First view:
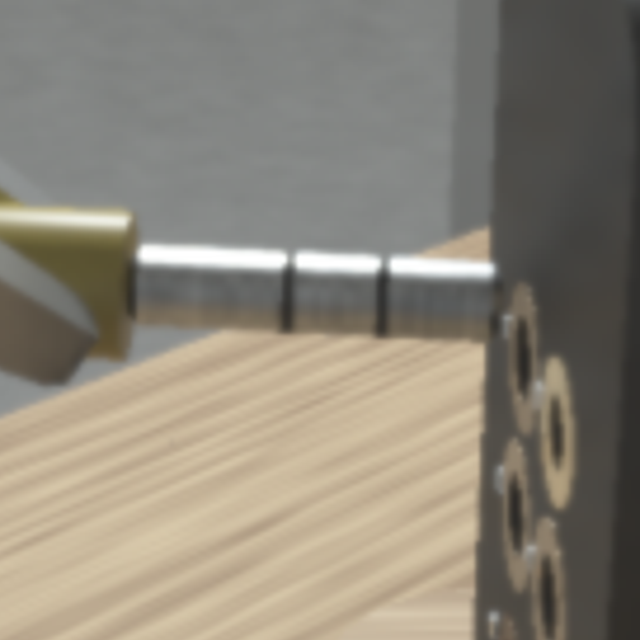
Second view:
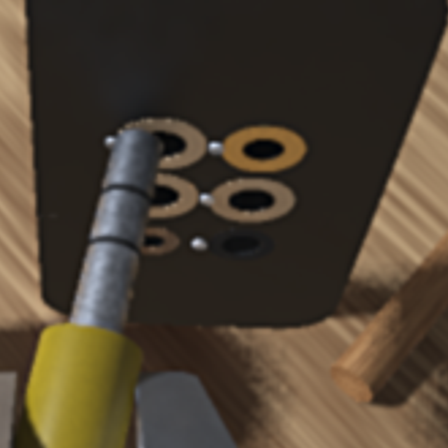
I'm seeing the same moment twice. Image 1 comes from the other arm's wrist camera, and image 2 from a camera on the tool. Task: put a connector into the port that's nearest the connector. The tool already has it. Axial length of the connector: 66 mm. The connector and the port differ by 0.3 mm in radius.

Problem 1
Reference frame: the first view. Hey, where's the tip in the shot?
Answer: (501, 303)

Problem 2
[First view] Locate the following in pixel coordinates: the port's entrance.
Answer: (523, 358)

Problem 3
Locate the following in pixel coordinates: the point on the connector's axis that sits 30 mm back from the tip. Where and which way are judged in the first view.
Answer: (129, 286)

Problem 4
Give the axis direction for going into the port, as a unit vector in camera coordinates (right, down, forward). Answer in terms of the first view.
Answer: [1.00, 0.00, 0.08]

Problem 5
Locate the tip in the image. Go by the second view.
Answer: (140, 138)

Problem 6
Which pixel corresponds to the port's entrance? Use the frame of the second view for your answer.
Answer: (161, 144)

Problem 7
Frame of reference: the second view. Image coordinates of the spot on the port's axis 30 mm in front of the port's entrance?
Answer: (152, 353)

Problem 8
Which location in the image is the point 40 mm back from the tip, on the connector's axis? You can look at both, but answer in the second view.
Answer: (73, 424)

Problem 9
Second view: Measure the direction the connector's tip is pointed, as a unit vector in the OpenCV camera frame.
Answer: [0.21, -0.74, 0.64]

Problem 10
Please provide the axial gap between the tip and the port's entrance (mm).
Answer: 1 mm

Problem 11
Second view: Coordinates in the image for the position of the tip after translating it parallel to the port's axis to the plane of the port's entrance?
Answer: (140, 129)

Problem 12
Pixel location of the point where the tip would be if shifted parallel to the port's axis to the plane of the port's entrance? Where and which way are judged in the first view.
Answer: (519, 303)

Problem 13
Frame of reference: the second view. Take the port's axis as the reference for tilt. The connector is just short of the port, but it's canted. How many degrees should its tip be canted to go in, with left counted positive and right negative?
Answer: +8°

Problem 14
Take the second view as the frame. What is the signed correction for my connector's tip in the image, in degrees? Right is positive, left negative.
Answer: -8°

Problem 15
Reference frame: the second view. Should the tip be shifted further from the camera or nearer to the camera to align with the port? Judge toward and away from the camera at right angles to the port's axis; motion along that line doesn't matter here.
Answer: Further

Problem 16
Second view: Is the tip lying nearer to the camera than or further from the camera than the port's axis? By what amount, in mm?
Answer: Nearer, 4 mm

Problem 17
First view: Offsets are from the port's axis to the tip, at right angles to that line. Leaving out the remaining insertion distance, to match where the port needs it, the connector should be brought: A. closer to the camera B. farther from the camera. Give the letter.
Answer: A
